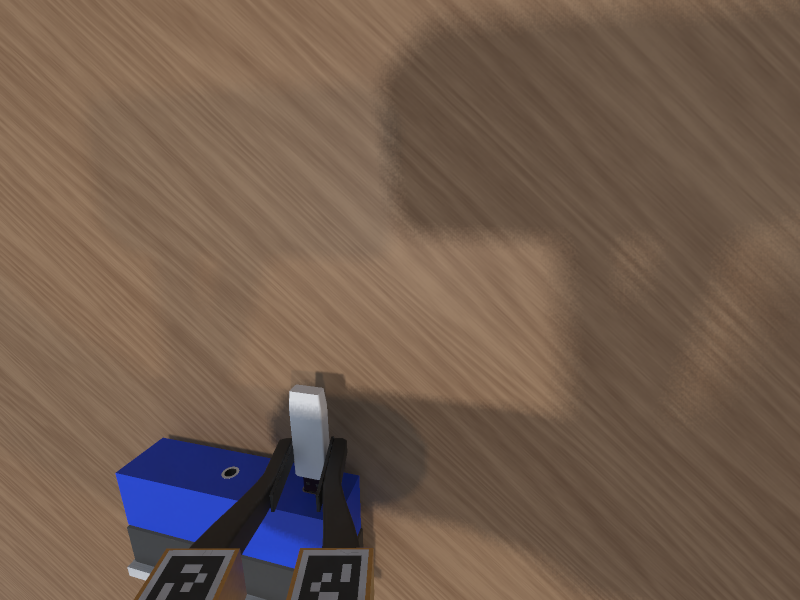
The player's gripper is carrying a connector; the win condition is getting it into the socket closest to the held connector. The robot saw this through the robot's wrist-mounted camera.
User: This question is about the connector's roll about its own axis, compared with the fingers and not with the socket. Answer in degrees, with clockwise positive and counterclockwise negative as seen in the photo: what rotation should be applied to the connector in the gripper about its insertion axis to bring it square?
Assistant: -15°

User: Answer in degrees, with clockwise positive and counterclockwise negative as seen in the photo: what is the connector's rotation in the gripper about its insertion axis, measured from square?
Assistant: +15°

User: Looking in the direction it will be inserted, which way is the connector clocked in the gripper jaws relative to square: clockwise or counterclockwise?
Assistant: Clockwise
